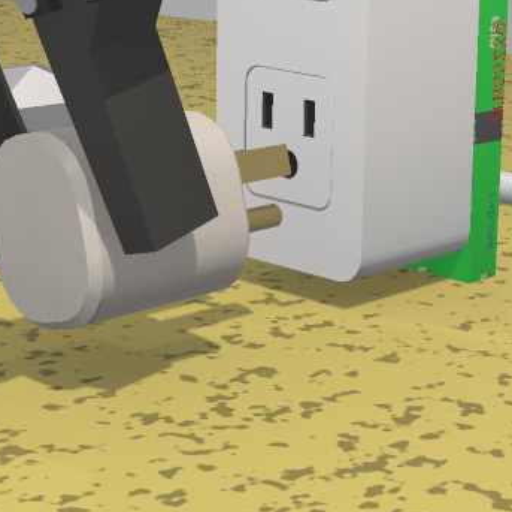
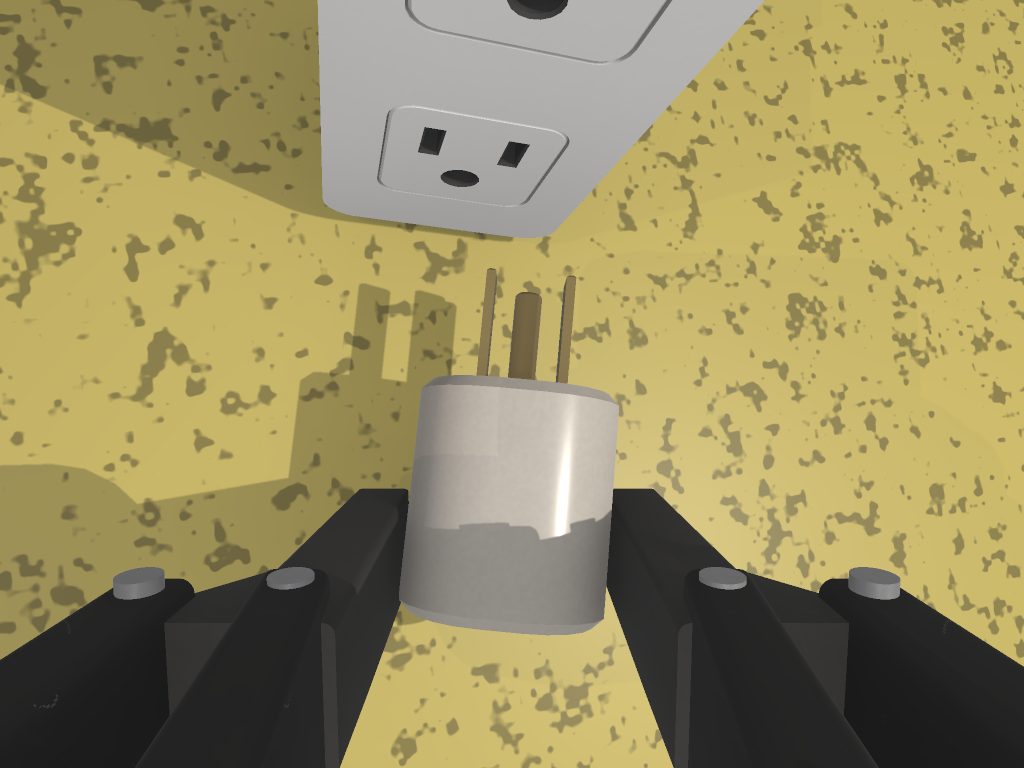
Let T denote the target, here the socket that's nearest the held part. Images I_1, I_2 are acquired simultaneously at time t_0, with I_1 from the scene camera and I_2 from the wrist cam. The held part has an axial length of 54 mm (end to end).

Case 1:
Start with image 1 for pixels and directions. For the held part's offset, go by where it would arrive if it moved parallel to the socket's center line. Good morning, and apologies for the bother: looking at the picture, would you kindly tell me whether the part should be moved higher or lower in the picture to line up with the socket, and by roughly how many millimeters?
Higher, by 9.6 mm
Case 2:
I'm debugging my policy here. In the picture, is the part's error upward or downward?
Downward
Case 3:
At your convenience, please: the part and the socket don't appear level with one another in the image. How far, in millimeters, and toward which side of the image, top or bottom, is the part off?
Toward the bottom, 9.6 mm
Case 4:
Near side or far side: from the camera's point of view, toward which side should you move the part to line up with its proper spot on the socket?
Far side
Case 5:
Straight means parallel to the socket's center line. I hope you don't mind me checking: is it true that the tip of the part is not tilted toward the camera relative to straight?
No
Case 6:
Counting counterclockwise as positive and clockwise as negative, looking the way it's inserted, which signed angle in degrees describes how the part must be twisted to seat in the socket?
-14°
